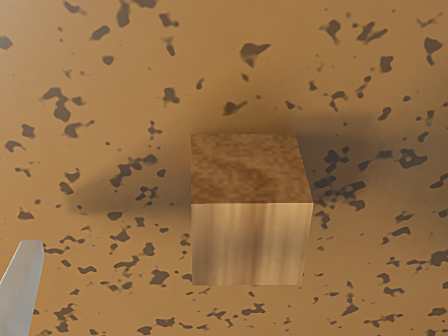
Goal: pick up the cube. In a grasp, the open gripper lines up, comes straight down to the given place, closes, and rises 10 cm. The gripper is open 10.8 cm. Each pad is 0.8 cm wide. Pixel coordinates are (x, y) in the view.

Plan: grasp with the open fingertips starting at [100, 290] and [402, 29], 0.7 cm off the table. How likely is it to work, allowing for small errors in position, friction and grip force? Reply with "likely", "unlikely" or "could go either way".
could go either way
